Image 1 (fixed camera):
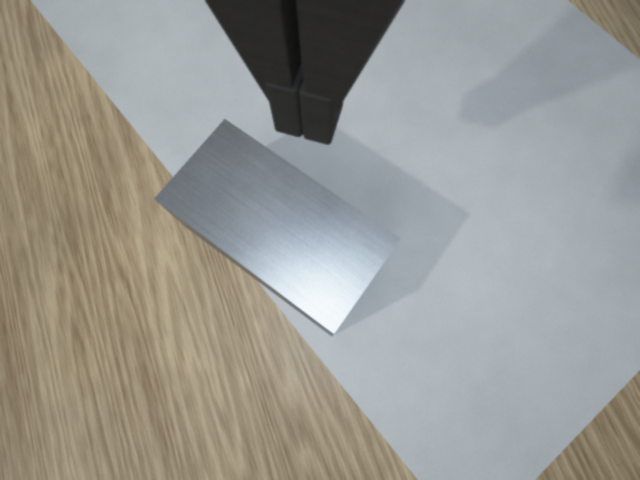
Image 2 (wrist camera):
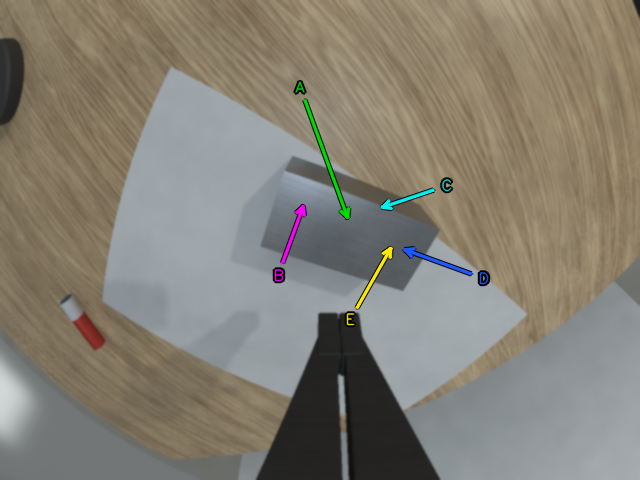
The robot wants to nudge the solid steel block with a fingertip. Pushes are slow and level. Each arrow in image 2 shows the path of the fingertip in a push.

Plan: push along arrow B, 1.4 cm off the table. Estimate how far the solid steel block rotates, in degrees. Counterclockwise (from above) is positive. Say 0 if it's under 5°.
-29
